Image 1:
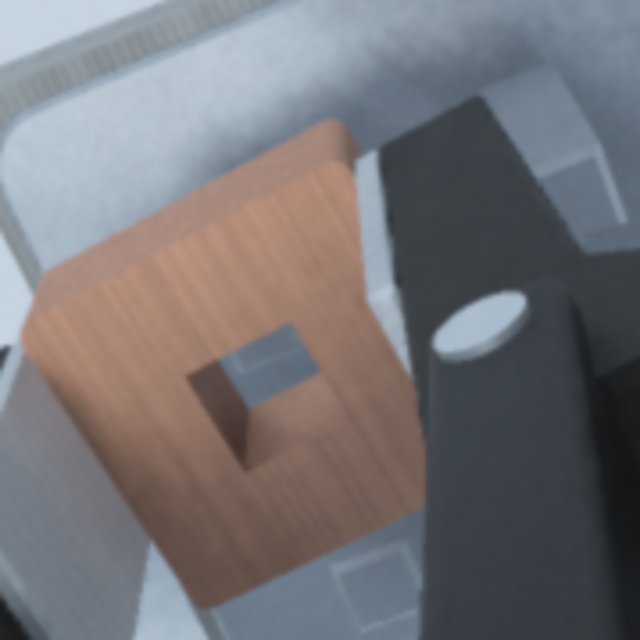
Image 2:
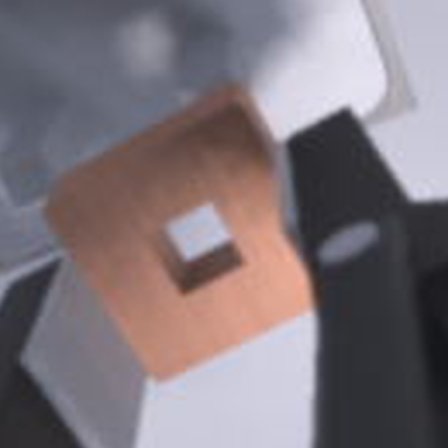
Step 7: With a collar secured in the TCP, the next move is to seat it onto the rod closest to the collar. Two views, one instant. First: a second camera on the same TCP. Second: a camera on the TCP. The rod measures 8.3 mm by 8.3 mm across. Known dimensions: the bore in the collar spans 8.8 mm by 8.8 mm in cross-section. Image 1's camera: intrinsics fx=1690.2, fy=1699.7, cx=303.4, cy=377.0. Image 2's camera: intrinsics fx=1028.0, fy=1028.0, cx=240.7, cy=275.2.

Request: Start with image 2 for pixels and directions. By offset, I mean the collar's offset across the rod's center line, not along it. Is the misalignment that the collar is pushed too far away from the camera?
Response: Yes
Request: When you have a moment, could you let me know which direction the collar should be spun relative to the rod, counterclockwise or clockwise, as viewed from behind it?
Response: Clockwise
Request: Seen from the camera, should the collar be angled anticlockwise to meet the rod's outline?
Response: No
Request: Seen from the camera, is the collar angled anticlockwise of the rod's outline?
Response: Yes
